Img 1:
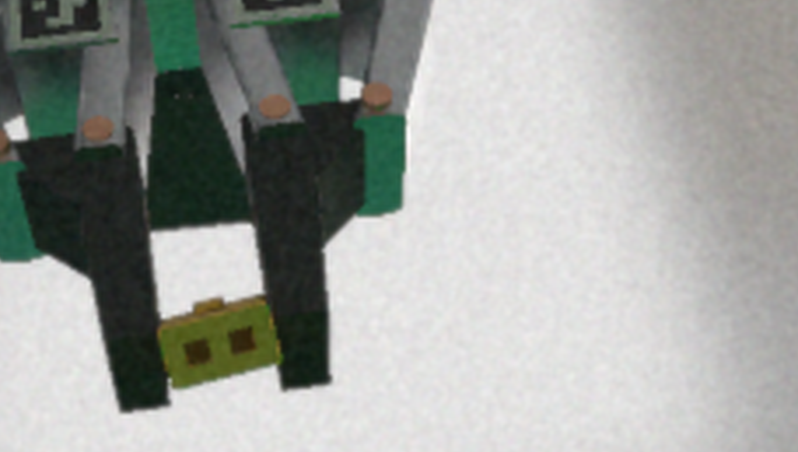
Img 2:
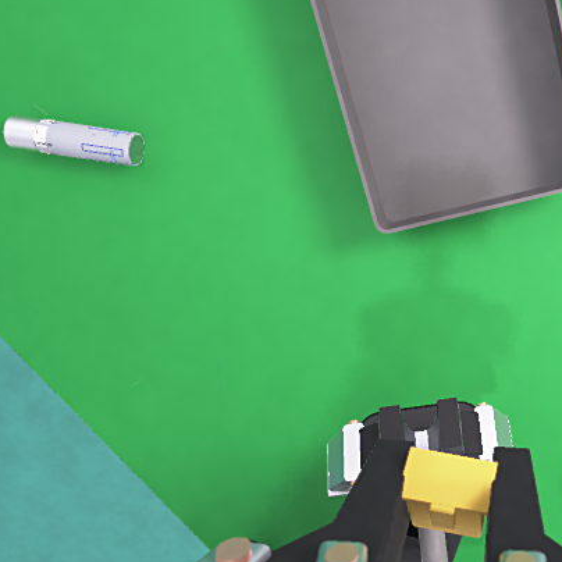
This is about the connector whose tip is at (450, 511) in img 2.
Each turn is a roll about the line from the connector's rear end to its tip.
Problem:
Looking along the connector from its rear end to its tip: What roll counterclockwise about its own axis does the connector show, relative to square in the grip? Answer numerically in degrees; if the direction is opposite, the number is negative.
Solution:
-6.8

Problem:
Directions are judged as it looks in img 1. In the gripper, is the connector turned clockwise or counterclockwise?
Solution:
counterclockwise
